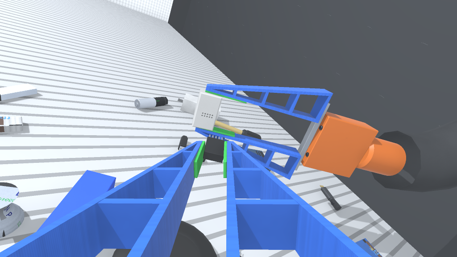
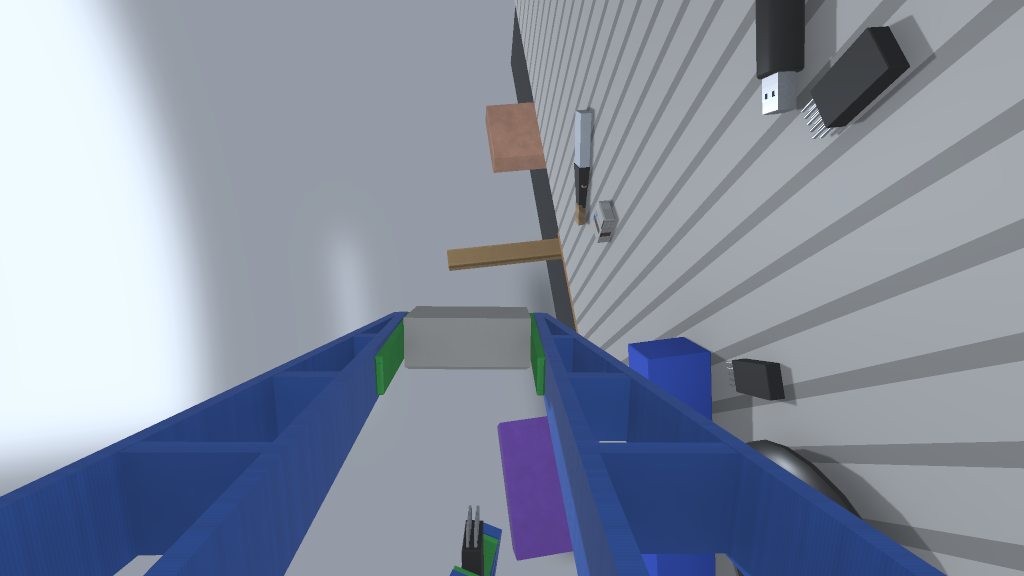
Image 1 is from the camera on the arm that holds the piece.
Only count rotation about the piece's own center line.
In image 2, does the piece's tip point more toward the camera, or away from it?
toward

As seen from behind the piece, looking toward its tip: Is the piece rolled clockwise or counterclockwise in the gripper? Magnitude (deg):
clockwise, 15°

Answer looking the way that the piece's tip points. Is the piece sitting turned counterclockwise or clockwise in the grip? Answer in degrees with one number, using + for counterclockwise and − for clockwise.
-15
